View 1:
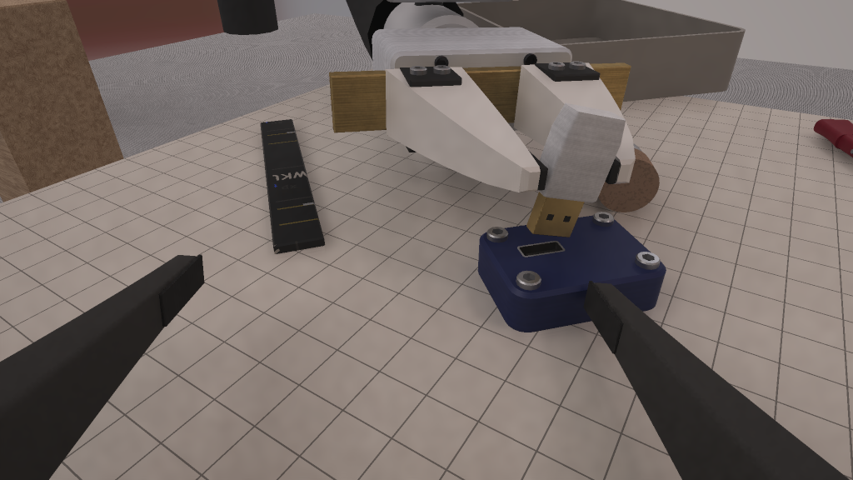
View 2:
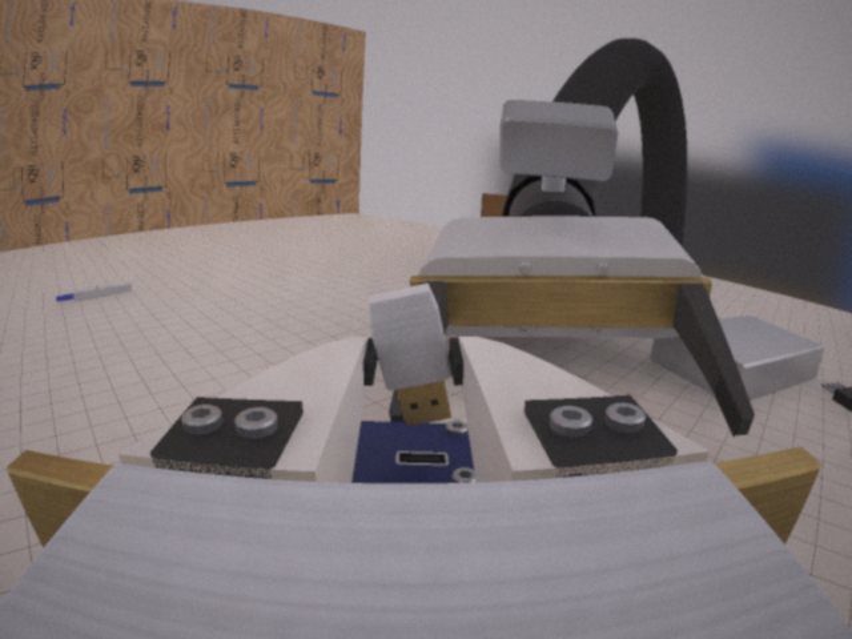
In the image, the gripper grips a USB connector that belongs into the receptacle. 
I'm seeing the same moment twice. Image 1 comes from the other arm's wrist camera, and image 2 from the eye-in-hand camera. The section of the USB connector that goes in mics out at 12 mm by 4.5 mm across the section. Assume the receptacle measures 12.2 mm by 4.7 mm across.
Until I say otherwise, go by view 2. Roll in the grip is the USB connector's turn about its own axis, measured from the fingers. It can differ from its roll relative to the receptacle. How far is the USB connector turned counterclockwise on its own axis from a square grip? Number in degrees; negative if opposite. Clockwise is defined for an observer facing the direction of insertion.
0
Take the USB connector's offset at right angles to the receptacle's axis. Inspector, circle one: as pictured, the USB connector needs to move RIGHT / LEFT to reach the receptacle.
Left
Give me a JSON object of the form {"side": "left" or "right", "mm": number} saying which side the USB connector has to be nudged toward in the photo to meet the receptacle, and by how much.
{"side": "left", "mm": 1.1}
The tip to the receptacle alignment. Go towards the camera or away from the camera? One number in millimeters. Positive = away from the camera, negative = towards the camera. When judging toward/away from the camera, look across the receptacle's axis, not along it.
-5.2
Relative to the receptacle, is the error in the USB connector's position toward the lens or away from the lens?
Away from the lens
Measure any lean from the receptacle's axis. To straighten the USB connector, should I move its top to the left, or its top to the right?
Top to the right
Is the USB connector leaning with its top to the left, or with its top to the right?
Top to the left
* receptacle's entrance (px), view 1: x=541, y=248
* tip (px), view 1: x=547, y=232
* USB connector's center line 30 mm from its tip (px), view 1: x=588, y=129
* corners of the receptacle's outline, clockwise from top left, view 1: x=518, y=247, x=556, y=241, x=563, y=250, x=524, y=256
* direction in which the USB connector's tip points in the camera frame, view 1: [-0.23, 0.85, 0.47]
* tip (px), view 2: x=428, y=418
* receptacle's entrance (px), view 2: x=422, y=458
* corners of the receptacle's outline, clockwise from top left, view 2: x=398, y=452, x=445, y=453, x=446, y=464, x=398, y=462
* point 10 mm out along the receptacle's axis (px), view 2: x=424, y=425
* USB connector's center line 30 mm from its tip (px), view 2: x=403, y=311
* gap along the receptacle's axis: 9.1 mm
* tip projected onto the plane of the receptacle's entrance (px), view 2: x=426, y=447
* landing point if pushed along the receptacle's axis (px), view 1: x=544, y=259
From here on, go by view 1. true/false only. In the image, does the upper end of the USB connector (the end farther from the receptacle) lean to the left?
false
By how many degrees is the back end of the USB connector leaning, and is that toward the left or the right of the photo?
12°, toward the right.
